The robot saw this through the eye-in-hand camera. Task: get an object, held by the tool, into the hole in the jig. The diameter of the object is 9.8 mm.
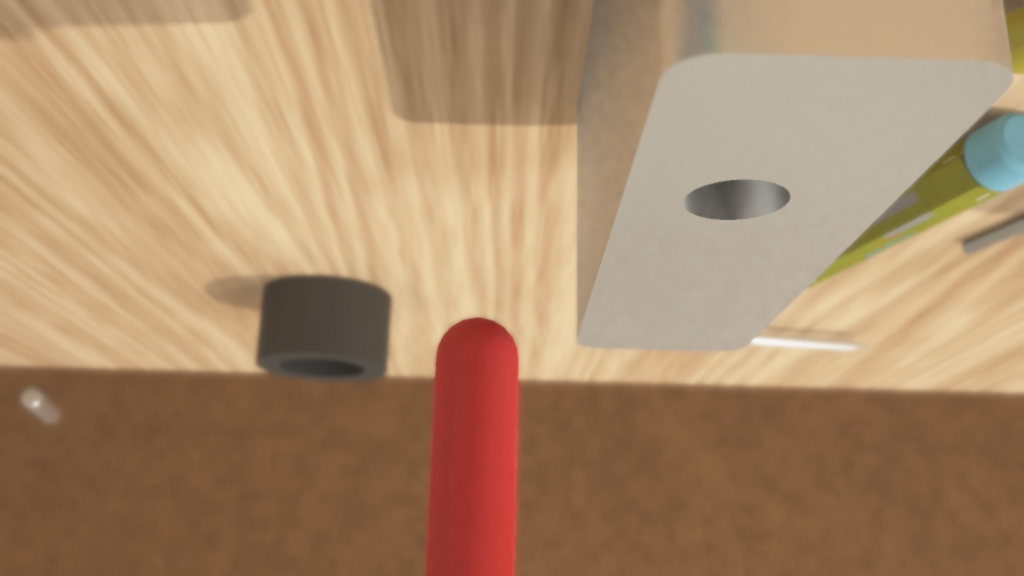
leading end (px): [478, 319]
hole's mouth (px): [736, 200]
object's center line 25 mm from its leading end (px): [471, 536]
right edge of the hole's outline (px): [789, 200]
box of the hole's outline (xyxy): [683, 179, 790, 219]
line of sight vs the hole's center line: 68°
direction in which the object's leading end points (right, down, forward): [0.02, -0.95, 0.30]
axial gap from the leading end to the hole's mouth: 5.3 mm
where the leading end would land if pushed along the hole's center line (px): [480, 277]
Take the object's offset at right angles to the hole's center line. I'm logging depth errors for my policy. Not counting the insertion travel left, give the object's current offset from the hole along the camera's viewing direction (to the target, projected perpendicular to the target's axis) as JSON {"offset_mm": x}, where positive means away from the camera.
{"offset_mm": 23.1}
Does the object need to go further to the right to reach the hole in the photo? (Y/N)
Y
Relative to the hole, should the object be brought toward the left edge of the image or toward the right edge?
It should be brought toward the right edge.
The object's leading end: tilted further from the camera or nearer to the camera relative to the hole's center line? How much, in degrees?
0°
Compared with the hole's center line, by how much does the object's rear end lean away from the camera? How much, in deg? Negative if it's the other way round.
0
